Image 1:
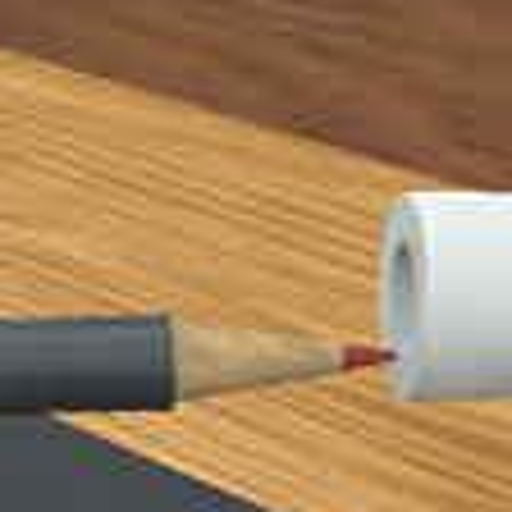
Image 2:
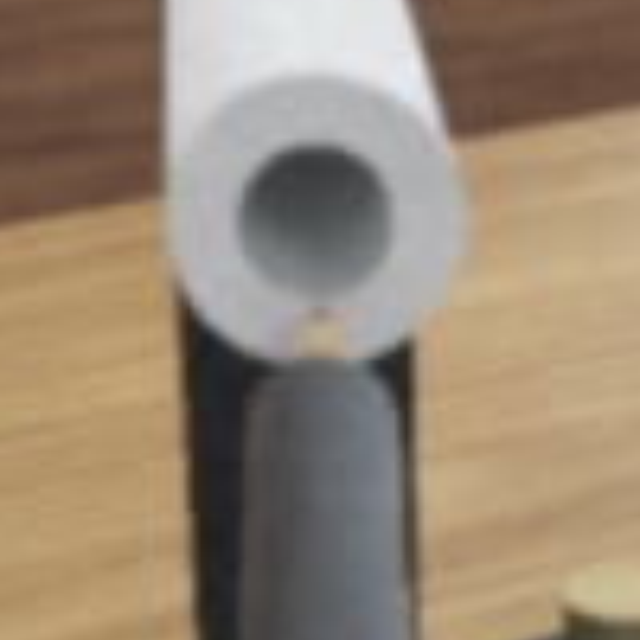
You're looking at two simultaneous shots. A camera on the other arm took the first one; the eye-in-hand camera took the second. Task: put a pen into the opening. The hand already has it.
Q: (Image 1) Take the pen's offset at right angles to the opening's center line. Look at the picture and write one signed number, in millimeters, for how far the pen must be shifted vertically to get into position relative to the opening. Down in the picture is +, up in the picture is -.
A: -4.5 mm
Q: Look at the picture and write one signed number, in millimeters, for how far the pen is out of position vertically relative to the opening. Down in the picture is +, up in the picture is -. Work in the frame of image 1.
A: +4.5 mm
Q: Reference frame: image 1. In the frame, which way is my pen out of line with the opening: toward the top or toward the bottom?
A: bottom
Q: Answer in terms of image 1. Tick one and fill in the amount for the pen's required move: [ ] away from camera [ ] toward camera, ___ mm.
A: Toward camera, 1.3 mm
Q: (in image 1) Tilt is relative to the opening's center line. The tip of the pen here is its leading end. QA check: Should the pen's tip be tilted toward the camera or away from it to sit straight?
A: The tip should be tilted 3° away from the camera.
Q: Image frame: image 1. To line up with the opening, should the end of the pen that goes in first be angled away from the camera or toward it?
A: away
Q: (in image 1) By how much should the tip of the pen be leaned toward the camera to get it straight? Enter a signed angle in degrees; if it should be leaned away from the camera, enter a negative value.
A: -3°
